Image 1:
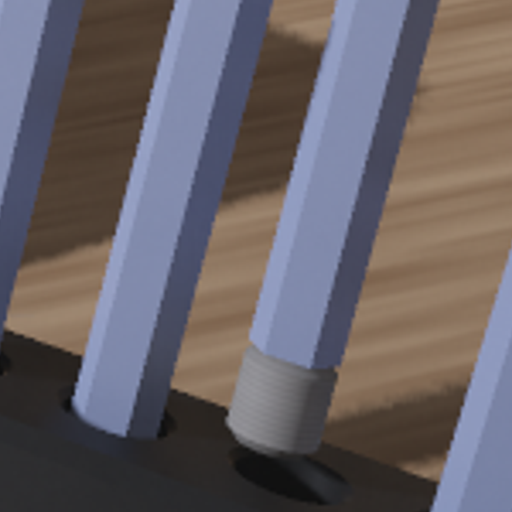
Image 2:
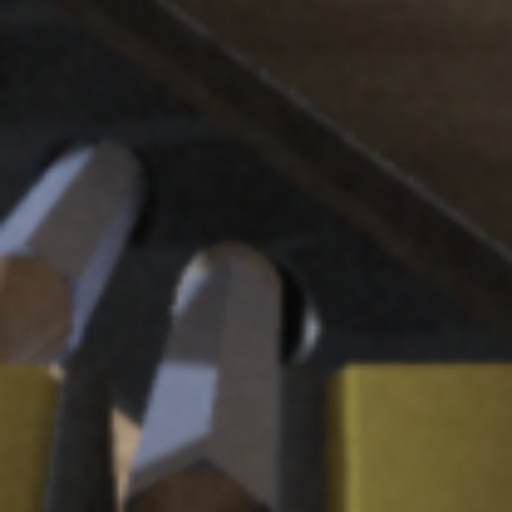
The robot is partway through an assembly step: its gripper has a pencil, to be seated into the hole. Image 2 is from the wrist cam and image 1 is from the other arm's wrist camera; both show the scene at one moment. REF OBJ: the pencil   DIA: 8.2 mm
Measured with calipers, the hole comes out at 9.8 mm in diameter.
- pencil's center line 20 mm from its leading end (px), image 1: (326, 230)
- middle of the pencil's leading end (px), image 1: (269, 444)
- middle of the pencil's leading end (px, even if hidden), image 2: (230, 296)
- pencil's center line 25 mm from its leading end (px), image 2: (222, 358)

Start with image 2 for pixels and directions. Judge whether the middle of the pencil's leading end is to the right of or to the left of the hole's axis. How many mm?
1.5 mm left

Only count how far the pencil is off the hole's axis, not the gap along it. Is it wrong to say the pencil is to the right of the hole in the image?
Yes
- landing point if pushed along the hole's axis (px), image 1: (265, 461)

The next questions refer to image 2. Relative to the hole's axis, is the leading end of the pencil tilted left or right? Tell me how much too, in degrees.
1° left
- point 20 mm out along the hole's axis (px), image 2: (242, 385)

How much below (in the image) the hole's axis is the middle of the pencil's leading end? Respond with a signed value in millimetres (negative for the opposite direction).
-2.1
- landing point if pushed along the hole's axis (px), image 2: (231, 291)
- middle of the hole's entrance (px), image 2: (249, 319)
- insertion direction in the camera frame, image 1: [-0.21, 0.95, 0.21]
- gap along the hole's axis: 1.7 mm
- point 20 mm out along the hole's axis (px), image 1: (350, 262)
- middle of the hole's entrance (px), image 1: (289, 474)

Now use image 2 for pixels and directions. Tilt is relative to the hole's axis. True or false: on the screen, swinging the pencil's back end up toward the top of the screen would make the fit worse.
True

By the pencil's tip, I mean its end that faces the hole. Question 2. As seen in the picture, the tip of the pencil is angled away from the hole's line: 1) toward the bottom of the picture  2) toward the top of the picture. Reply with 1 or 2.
1
